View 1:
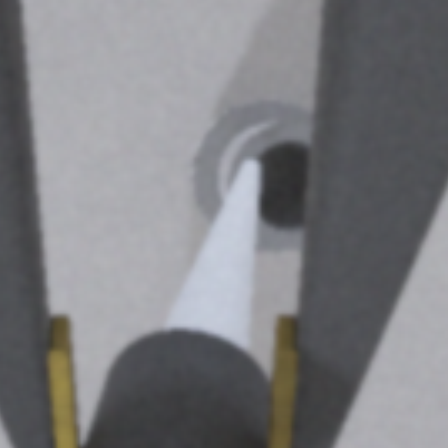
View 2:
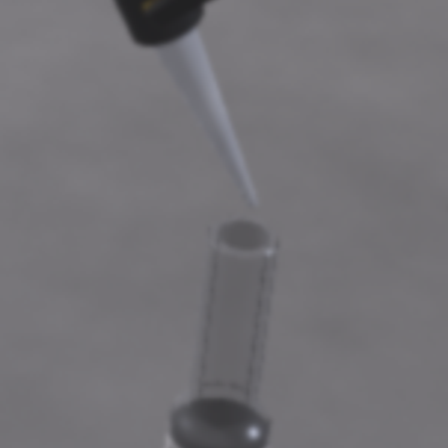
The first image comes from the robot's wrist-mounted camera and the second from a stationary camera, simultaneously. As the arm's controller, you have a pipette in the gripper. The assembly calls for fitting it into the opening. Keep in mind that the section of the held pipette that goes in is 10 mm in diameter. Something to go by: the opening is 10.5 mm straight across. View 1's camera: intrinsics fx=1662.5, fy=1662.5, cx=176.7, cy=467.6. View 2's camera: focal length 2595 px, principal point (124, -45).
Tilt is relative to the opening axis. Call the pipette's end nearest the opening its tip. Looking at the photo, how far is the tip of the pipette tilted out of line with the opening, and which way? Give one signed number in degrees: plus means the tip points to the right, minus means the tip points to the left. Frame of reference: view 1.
9.2°
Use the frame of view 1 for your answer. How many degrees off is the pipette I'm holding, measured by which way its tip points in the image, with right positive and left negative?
9.2°
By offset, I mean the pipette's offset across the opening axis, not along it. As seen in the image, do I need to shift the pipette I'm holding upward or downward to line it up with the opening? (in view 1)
downward
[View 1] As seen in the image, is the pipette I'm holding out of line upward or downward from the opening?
upward
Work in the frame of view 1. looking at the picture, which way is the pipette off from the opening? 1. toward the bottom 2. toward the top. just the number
2
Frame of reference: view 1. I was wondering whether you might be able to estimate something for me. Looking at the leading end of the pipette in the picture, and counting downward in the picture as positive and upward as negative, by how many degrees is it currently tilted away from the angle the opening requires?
-27.2°
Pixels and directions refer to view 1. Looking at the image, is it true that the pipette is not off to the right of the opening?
Yes
